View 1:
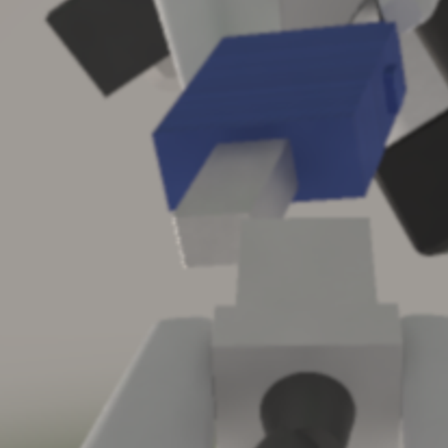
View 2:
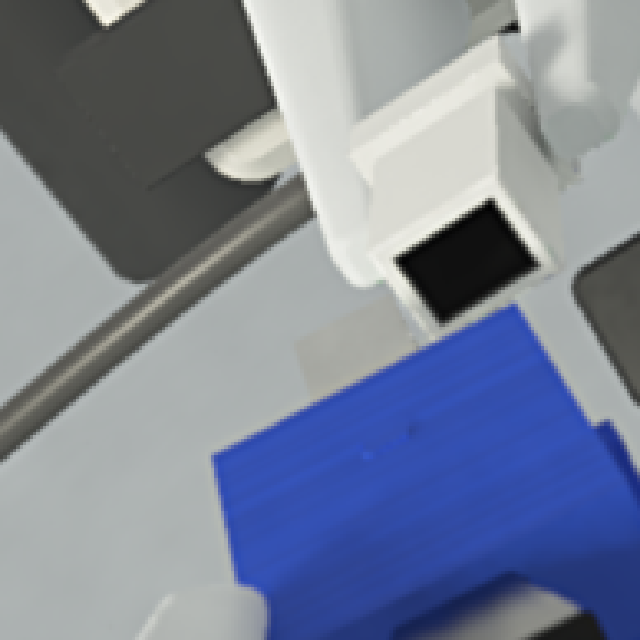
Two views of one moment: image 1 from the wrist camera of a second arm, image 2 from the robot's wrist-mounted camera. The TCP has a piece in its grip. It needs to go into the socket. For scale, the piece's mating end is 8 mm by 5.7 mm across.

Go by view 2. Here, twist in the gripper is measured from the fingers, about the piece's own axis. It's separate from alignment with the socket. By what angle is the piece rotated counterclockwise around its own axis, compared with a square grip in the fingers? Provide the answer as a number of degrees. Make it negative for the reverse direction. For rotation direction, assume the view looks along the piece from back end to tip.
25
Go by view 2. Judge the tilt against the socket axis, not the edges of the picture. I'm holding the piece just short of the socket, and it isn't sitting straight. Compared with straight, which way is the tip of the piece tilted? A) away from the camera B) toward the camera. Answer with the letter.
A
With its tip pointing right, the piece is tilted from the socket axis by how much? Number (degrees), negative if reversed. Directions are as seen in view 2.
-9
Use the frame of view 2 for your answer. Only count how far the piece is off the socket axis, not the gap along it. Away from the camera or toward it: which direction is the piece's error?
Away from the camera.
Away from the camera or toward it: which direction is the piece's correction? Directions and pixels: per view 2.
Toward the camera.
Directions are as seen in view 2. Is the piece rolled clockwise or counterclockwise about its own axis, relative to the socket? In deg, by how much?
clockwise, 9°
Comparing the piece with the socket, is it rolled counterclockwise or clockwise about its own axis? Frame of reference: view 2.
clockwise
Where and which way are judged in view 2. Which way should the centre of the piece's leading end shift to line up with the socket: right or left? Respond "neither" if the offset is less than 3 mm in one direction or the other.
right
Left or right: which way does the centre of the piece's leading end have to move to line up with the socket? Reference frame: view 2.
right
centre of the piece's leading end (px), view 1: (216, 240)
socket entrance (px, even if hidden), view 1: (306, 261)
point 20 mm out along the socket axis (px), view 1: (305, 170)
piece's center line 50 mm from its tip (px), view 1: (315, 61)
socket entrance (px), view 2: (466, 262)
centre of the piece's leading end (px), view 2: (358, 348)
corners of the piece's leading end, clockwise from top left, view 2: (292, 340), (390, 290), (423, 356), (326, 405)
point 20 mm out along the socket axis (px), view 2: (467, 384)
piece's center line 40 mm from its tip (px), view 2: (447, 574)
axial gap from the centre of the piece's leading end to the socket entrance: 7 mm
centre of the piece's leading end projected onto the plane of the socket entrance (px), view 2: (361, 309)
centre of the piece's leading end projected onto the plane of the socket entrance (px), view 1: (213, 273)
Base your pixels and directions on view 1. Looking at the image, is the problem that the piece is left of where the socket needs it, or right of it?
It's left of it.
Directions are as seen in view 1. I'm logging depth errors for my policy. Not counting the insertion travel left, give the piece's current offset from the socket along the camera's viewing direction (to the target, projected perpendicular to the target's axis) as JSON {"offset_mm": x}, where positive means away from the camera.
{"offset_mm": 2}
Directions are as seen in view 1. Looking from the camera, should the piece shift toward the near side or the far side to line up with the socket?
Near side
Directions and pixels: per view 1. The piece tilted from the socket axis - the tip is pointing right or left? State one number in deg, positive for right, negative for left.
-12
